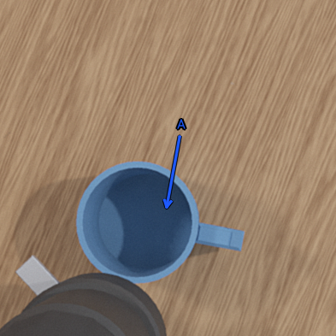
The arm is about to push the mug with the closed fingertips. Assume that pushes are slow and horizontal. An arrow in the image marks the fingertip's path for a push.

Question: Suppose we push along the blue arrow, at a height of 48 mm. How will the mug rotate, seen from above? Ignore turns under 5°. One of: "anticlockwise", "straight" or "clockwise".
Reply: clockwise
